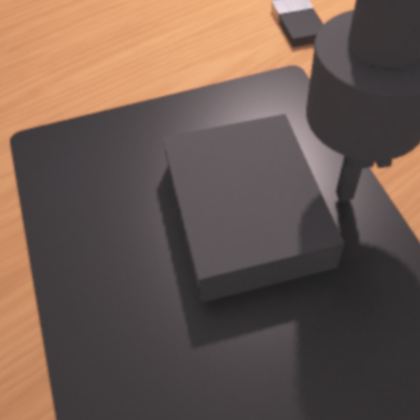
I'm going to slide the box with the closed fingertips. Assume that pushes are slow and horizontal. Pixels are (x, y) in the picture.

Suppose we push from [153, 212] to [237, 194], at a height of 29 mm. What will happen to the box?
It slides along with almost no turn.
